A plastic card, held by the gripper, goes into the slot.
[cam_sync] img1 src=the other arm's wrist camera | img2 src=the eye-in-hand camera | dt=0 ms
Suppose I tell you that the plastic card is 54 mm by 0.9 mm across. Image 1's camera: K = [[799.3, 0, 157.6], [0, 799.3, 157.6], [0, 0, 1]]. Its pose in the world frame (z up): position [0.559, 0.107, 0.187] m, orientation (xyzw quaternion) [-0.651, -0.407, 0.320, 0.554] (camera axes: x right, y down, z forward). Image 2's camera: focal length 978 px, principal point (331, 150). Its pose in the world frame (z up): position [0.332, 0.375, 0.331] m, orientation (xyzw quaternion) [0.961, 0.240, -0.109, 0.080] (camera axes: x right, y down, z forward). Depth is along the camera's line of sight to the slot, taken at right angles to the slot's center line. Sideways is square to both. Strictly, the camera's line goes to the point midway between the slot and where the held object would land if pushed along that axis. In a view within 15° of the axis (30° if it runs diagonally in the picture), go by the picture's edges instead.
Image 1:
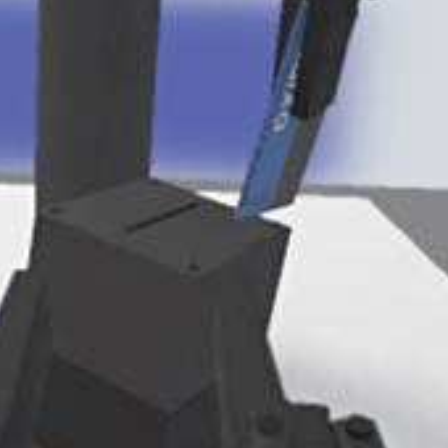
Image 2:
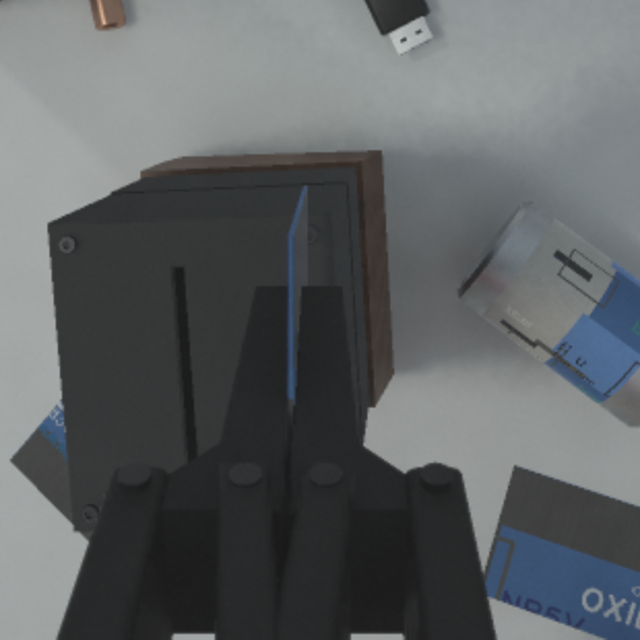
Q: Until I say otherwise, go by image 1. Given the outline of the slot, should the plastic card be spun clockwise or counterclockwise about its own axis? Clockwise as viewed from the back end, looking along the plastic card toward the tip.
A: counterclockwise
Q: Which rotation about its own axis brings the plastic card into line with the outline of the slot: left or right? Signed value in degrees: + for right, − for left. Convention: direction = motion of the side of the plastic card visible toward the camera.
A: +3.2
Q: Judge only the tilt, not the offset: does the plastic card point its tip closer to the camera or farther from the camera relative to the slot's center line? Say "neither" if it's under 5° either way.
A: neither
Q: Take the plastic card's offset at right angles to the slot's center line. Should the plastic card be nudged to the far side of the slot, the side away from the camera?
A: No
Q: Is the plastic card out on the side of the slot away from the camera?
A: Yes
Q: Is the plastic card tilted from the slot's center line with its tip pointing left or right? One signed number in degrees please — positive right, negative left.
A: -5.5
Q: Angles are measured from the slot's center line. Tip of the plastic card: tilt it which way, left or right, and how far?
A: 5.5° to the right
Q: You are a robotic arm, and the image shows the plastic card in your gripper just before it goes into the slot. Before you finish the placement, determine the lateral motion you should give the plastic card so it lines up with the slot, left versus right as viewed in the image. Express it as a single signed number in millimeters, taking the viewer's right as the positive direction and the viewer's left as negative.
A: -38.9 mm
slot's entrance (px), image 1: (165, 215)
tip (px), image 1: (264, 213)
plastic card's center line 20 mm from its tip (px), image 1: (279, 167)
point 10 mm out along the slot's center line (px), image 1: (169, 192)
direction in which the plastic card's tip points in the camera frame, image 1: [-0.26, 0.93, 0.27]
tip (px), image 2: (306, 296)
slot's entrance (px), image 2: (186, 375)
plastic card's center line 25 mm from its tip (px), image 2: (302, 319)
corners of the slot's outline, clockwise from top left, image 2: (173, 268), (183, 267), (198, 480), (188, 480)
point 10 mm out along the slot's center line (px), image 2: (176, 388)
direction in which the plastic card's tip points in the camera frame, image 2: [0.00, -0.05, 1.00]
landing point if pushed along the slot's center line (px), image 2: (309, 288)
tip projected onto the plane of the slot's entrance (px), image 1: (260, 231)
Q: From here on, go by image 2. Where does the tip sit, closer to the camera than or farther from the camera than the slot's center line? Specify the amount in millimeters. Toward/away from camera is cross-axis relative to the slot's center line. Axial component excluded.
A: 36.3 mm closer
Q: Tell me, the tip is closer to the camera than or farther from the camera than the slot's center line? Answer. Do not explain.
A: closer
